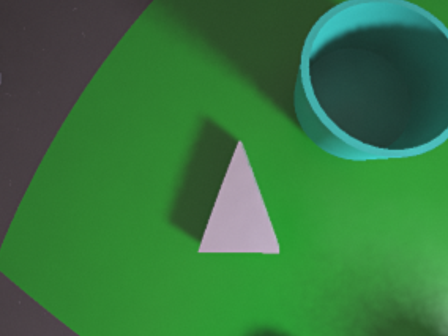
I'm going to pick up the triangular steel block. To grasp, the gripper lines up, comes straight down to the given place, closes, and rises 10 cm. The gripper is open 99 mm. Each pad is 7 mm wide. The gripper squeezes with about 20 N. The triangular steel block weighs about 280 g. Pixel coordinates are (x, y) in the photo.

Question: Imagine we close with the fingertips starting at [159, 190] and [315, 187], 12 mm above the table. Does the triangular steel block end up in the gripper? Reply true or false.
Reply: true
